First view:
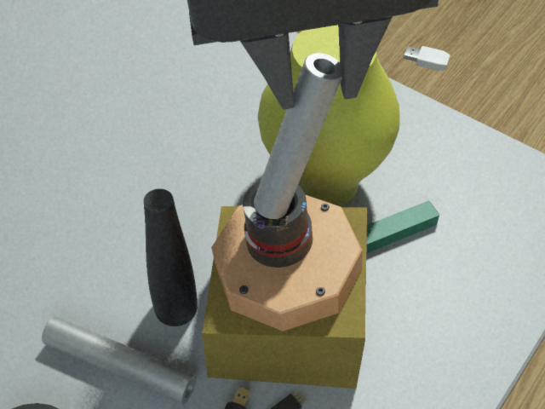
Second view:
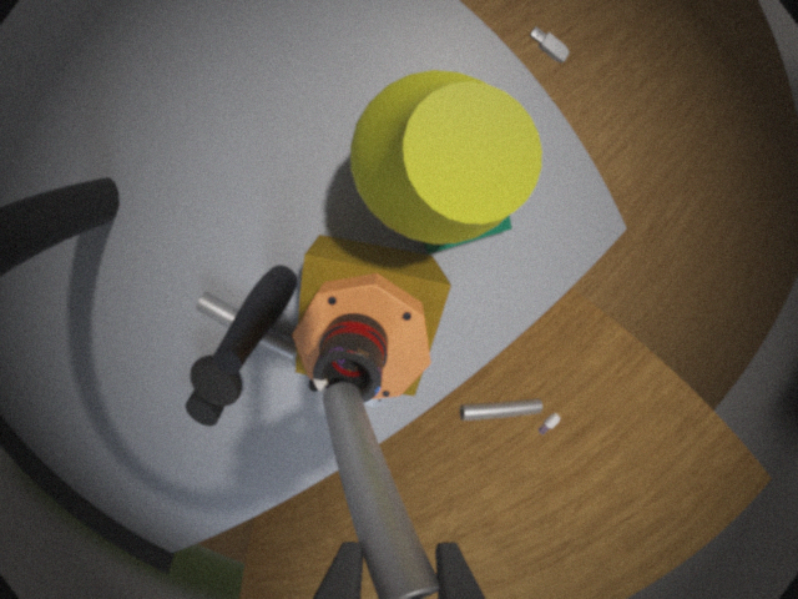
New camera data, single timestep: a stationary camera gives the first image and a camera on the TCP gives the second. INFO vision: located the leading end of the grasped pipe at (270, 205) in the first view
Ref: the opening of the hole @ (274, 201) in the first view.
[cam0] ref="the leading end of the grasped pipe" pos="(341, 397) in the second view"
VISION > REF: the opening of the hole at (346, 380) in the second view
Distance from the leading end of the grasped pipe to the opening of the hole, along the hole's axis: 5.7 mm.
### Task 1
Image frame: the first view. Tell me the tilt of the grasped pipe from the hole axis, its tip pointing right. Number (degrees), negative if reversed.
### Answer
-19

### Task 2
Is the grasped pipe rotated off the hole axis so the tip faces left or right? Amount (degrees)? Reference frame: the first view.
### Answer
Left, 19°

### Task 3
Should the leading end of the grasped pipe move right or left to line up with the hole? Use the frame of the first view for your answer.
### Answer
Right

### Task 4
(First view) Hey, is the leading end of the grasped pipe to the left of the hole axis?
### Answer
Yes

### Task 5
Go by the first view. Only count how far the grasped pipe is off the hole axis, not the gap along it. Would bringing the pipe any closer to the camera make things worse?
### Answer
Yes

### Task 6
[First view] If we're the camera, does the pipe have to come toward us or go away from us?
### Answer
away from us
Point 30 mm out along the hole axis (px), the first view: (269, 166)
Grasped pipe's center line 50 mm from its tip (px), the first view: (294, 144)
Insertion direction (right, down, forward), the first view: [0.09, 0.62, 0.78]
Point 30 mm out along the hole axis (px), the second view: (336, 421)
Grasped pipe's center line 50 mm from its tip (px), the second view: (365, 475)
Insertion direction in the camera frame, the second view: [0.01, -0.40, 0.92]
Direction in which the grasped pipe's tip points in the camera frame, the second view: [-0.33, -0.38, 0.86]
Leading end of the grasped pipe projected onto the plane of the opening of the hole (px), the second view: (343, 390)
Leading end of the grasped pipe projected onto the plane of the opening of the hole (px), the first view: (271, 211)
